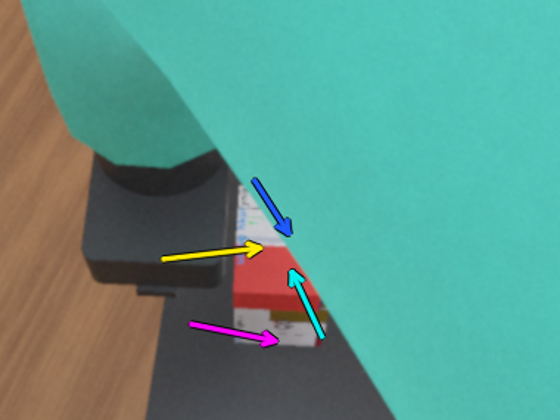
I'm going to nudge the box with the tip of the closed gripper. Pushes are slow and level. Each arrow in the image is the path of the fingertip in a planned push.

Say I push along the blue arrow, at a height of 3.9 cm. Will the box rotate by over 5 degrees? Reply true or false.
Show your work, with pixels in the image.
The push goes from (254, 180) to (288, 233).
In the image, it goes mostly down.
The center of mass is at (282, 269).
The push's line passes right of the center of mass.
Pushing down, right of the center of mass, turns it clockwise.
Answer: true
